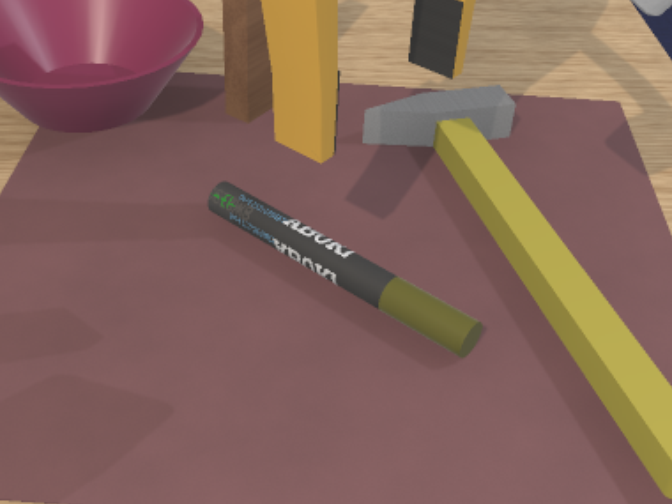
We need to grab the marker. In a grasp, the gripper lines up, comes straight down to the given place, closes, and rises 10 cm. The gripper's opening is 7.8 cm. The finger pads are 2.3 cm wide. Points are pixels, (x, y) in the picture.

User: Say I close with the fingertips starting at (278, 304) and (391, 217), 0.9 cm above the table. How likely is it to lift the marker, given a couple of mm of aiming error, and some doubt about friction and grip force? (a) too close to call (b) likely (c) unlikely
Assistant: a
